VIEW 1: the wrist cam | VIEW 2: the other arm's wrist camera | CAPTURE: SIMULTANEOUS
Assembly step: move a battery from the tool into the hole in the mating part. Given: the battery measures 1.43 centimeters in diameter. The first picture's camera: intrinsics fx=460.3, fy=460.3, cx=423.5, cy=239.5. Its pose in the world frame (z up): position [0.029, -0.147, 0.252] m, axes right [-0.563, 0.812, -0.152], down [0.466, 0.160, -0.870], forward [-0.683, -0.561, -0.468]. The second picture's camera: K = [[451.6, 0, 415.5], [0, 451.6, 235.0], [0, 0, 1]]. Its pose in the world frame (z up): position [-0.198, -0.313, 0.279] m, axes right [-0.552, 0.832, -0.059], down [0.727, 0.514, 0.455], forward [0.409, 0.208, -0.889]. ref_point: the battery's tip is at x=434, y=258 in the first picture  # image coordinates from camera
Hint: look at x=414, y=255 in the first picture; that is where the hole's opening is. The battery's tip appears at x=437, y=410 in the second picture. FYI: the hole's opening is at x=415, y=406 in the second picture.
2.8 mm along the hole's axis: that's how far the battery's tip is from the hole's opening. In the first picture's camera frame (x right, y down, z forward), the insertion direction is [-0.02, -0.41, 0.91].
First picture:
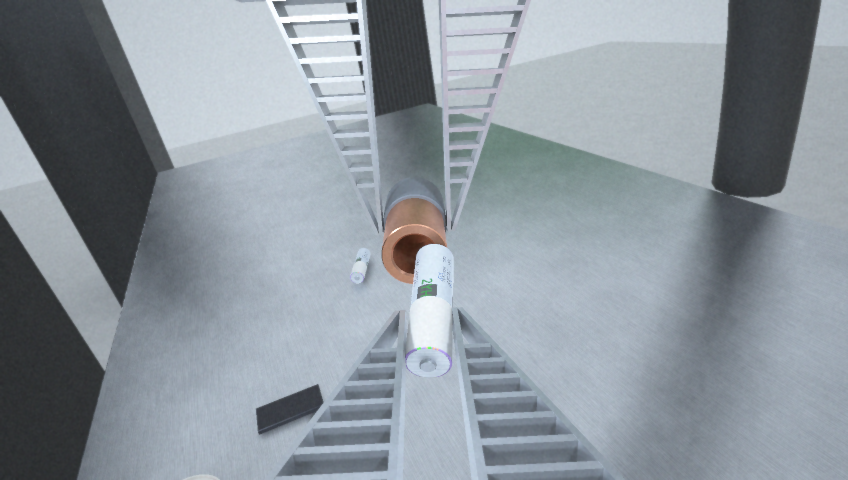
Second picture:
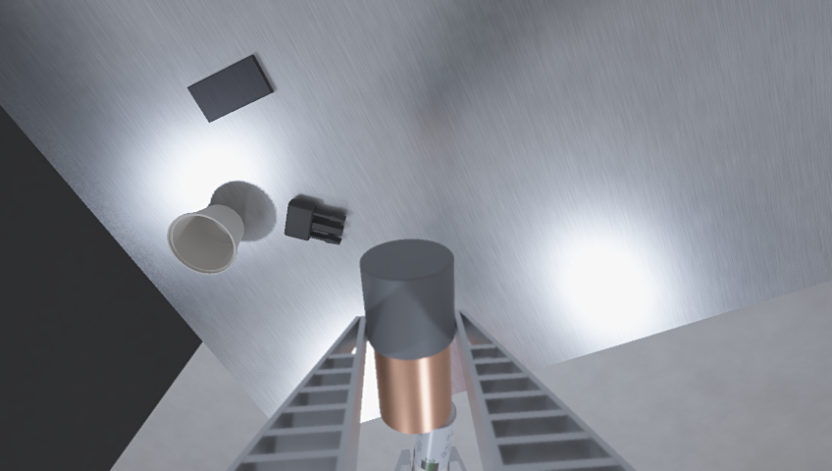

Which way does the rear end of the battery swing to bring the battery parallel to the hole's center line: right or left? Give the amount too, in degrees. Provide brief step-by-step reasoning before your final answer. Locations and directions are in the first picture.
Tip at x=434, y=258
50 mm back along its center line: x=428, y=363
If it were straight, that would be at x=441, y=336
The difference has a component of 14.8 px left
At about 3.45 px/mm, that's 14.8 / 3.45 = 4.3 mm
Its rear end leans asin(4.3 / 50) = 5° that way, so its tip points right
Answer: right, 5°
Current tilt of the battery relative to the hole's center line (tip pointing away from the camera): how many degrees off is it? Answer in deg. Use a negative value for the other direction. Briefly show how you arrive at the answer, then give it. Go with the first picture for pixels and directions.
Tip at x=434, y=258
50 mm back along its center line: x=428, y=363
If it were straight, that would be at x=441, y=336
The difference has a component of 29.6 px farther from the camera
At about 2.82 px/mm, that's 29.6 / 2.82 = 10.5 mm
Its rear end leans asin(10.5 / 50) = 12° that way, so its tip points closer to the camera
Answer: -12
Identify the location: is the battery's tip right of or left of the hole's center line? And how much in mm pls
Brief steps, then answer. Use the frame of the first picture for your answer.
Tip at x=434, y=258, hole at x=414, y=255
Gap along the axis ≈ 2.8 mm
Pushed straight in, it lands at x=434, y=255
Its miss has a component of 19.8 px right
Scale that way ≈ 2.58 px/mm
Offset = 19.8 / 2.58 = 7.7 mm
Answer: right, 7.7 mm
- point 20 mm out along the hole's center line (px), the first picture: x=414, y=280
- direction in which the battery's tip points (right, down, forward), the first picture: [0.06, -0.59, 0.80]
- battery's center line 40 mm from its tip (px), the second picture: x=429, y=468
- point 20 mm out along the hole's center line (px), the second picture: x=418, y=447
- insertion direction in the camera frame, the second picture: [-0.05, -0.92, -0.39]
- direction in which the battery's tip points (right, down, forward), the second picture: [0.05, -0.82, -0.57]
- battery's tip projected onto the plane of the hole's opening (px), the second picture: x=436, y=404
